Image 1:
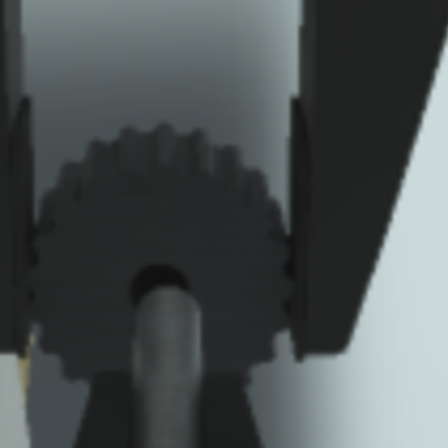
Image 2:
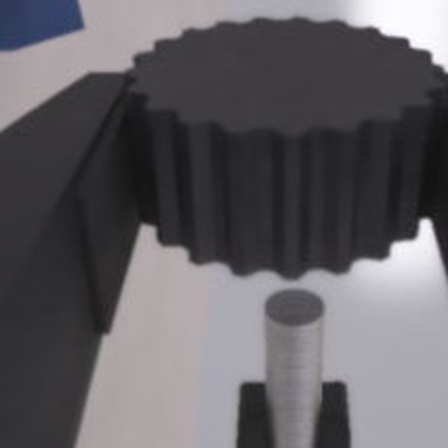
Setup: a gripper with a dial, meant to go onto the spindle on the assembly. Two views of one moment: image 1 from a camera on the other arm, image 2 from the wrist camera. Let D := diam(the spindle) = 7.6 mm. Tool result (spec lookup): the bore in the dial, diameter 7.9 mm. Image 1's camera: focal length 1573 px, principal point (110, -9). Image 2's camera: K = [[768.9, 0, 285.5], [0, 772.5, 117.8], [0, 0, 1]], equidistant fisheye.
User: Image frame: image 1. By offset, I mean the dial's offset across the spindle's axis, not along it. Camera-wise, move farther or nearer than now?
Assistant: Nearer

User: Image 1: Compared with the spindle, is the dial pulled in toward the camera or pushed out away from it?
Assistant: Pushed out

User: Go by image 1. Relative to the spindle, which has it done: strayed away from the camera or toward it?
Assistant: away

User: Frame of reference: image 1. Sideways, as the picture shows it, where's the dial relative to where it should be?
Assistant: Too far left

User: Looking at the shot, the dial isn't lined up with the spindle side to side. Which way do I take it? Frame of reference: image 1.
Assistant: Right

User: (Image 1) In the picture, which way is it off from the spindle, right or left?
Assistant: left
